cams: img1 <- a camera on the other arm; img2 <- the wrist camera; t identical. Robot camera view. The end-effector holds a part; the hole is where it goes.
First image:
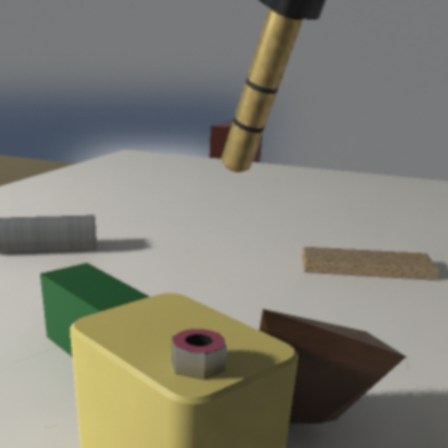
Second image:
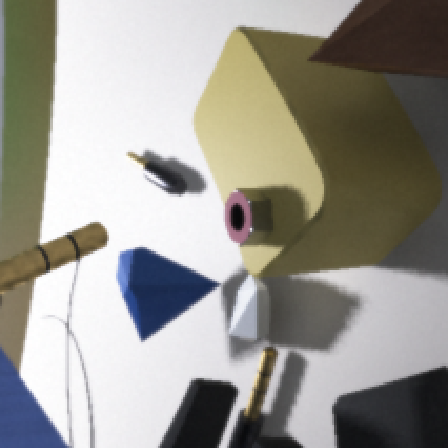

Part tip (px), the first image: (234, 167)
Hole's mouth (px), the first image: (198, 340)
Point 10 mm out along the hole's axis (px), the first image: (200, 302)
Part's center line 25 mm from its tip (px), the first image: (277, 38)
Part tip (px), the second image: (103, 232)
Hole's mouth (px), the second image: (237, 217)
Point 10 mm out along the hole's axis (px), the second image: (206, 218)
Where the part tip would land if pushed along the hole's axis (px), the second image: (250, 224)
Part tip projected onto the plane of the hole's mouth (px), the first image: (223, 342)
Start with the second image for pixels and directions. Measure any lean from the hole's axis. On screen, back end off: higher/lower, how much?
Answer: Lower, 17°
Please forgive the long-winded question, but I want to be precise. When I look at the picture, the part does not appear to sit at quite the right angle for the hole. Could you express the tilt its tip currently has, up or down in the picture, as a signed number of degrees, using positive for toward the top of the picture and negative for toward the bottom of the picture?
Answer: +17°
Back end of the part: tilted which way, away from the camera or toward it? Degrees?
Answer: Toward the camera, 11°
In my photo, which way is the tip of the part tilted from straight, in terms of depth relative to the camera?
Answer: Away from the camera
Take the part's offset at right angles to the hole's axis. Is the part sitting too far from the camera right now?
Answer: No
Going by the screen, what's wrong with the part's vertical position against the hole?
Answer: It's low
